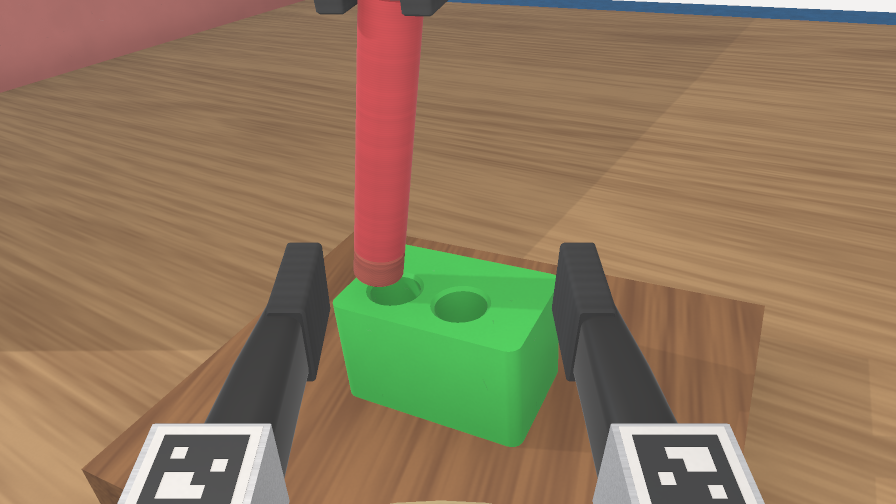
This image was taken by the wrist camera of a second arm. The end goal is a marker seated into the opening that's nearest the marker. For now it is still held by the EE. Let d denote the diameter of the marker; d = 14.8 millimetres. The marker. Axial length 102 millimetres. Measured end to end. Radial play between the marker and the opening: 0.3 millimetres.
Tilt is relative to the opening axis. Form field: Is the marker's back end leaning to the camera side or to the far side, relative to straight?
The back end leans 9° to the camera side.
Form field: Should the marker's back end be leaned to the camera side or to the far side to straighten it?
The back end should be leaned 9° to the far side.
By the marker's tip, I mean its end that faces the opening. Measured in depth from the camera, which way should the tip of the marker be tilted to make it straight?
Toward the camera
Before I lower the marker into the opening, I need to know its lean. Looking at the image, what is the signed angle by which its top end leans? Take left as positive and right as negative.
-9°
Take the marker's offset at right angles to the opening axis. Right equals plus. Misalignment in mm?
-4.2 mm
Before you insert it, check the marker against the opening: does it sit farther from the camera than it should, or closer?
Farther
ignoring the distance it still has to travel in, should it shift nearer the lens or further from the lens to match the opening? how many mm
nearer the lens, 1.7 mm
